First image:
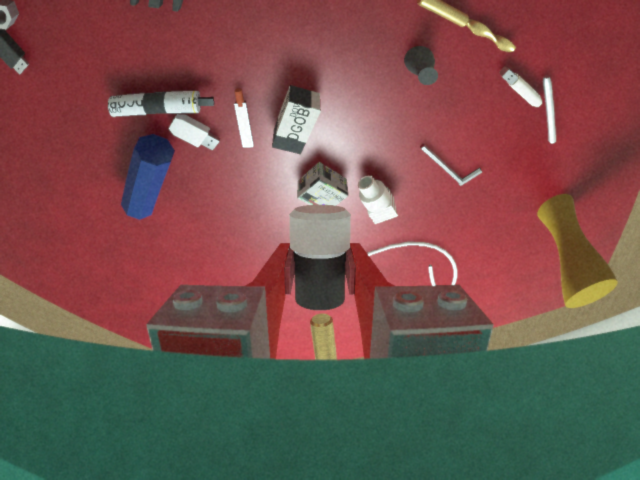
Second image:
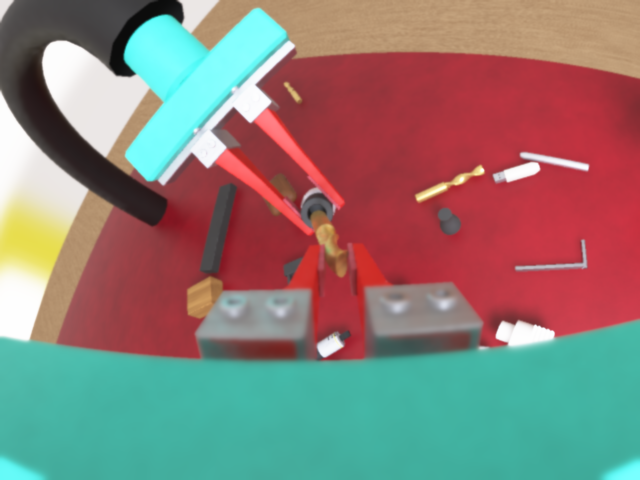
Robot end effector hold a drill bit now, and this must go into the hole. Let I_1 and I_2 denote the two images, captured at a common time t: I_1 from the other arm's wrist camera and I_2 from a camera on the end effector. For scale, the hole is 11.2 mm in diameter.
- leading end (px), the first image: (321, 318)
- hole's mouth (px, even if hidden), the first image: (319, 300)
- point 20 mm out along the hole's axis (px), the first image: (319, 342)
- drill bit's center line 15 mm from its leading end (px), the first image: (324, 346)
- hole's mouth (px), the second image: (316, 213)
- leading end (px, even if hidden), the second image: (318, 218)
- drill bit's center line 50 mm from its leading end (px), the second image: (330, 243)
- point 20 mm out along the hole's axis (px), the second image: (315, 221)
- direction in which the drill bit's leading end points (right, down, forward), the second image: [-0.11, -0.28, 0.95]
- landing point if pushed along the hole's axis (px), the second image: (319, 215)
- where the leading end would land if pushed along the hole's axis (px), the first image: (321, 298)

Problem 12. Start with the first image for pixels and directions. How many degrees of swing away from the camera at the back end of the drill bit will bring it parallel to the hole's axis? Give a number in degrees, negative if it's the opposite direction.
-6

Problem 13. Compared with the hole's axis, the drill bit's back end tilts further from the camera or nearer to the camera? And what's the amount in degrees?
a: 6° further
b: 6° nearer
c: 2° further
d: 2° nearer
a

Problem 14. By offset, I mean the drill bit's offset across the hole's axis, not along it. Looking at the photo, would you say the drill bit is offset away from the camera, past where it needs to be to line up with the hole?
Yes

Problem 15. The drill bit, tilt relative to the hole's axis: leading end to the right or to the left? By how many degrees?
left, 6°

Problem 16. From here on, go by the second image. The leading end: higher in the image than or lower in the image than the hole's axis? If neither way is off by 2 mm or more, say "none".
none

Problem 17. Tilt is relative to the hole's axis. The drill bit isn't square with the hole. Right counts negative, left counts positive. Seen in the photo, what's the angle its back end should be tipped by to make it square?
8°

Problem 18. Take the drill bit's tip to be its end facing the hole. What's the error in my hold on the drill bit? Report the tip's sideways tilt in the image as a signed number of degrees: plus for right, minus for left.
-8°
